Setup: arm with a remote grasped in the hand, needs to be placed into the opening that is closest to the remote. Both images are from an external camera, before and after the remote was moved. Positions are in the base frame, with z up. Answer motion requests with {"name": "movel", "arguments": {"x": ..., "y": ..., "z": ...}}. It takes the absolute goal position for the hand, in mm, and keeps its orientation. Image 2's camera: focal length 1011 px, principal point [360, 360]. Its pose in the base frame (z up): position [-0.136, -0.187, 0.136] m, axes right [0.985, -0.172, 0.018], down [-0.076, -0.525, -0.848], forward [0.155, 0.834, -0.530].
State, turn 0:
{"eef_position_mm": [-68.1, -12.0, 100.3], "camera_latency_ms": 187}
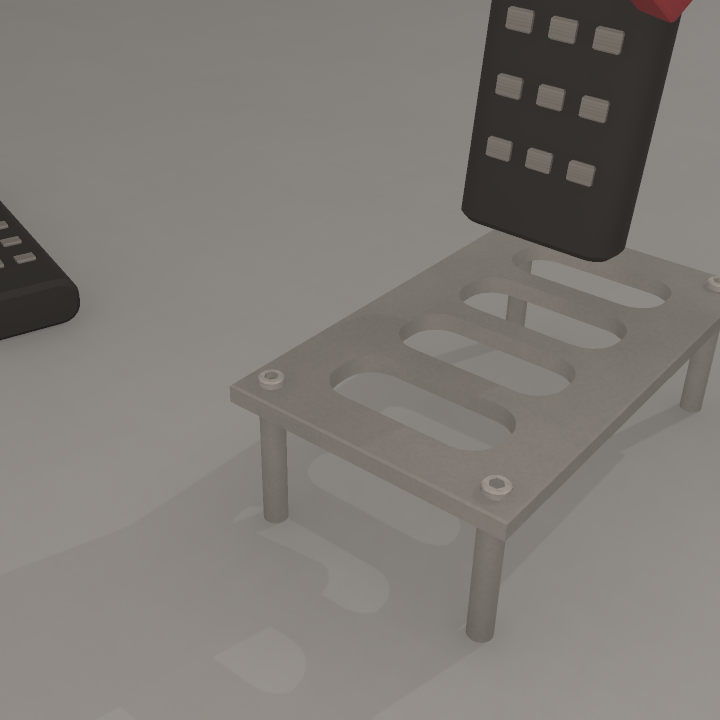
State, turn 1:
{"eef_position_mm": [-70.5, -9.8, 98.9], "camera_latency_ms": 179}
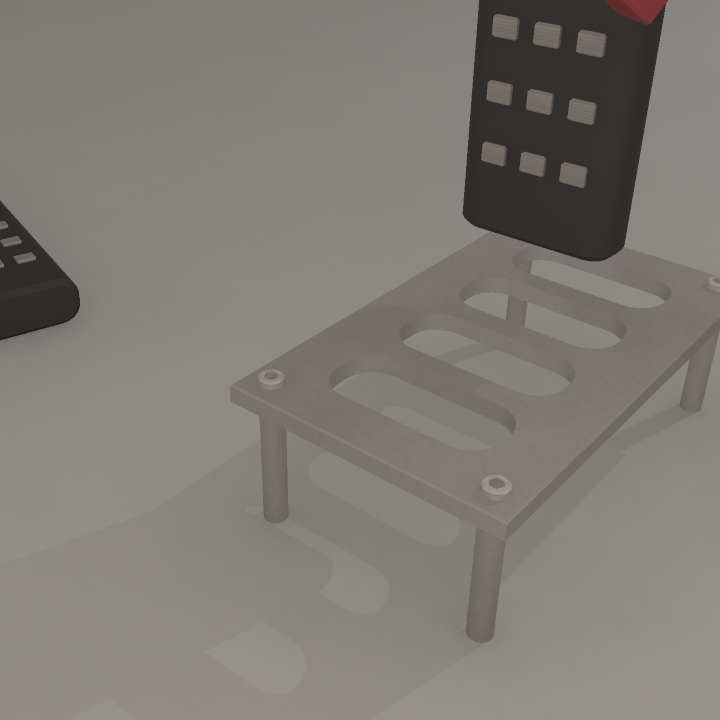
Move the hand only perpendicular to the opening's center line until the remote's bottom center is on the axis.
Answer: {"name": "movel", "arguments": {"x": -69.0, "y": -11.5, "z": 98.9}}
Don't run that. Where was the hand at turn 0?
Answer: [-68.1, -12.0, 100.3]
